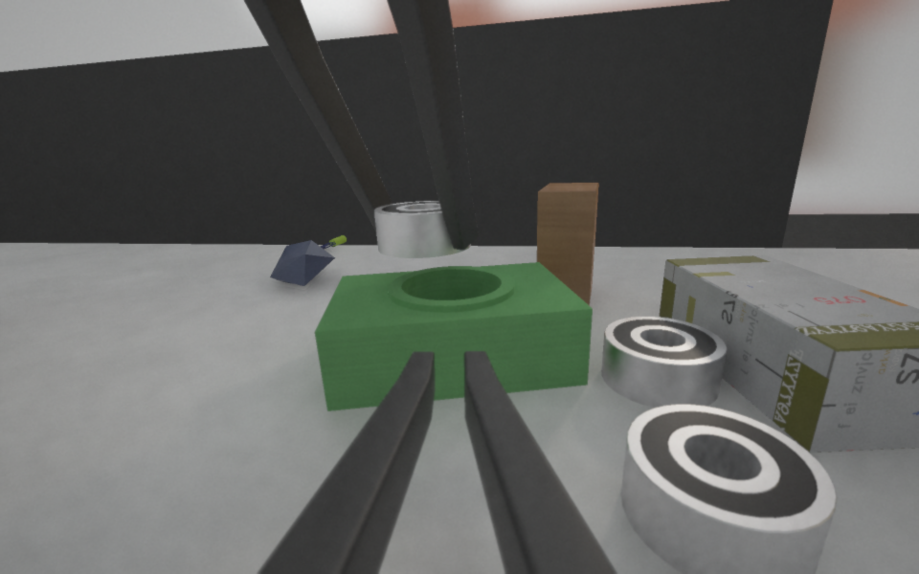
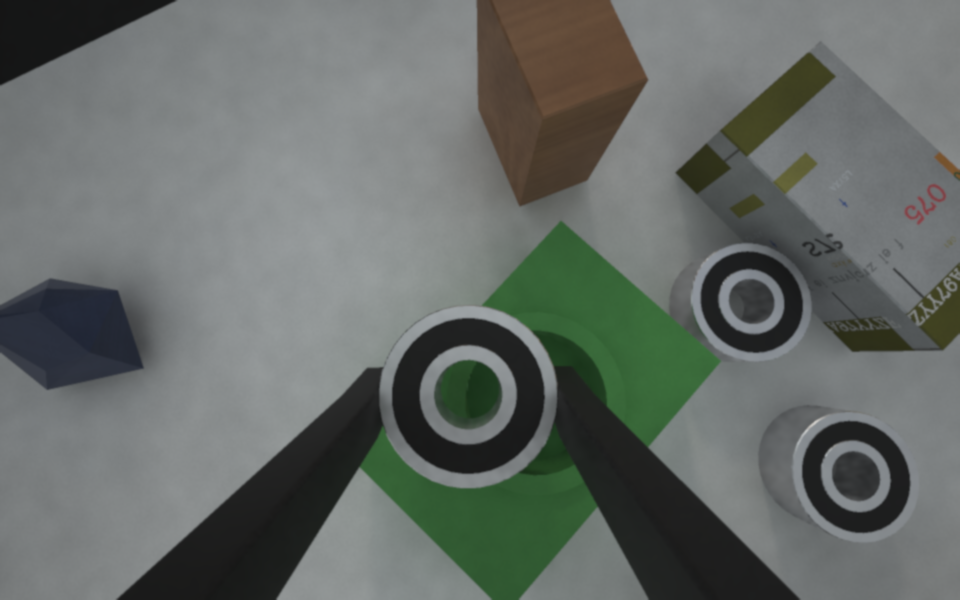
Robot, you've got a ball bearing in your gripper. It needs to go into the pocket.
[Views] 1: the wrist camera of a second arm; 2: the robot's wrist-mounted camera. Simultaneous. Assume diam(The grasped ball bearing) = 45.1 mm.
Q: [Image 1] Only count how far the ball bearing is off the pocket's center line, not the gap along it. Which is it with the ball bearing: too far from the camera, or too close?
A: Too far from the camera, 18.2 mm.
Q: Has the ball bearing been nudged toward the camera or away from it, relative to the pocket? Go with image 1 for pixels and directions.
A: Away from it
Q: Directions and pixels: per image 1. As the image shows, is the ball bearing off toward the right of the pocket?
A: No
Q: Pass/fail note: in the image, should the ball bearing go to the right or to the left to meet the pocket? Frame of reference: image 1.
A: To the right
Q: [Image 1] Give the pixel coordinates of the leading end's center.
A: [424, 246]
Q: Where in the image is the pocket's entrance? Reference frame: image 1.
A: [451, 283]
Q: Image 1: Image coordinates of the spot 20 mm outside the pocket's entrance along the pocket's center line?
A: [449, 240]
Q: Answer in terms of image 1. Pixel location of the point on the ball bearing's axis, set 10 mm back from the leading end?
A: [423, 226]
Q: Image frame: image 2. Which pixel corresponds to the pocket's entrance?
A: [536, 401]
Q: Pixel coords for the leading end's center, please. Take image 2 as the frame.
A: [470, 388]
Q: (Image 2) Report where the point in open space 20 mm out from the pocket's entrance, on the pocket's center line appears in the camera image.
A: [545, 408]
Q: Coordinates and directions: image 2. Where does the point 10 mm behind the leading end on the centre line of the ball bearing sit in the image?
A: [469, 391]
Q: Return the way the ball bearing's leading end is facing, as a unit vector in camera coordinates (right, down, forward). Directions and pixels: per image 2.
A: [0.00, 0.13, 0.99]
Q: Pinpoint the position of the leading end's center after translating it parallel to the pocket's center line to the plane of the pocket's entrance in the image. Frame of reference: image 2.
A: [471, 385]
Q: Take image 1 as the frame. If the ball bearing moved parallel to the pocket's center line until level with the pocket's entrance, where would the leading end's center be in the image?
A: [426, 273]
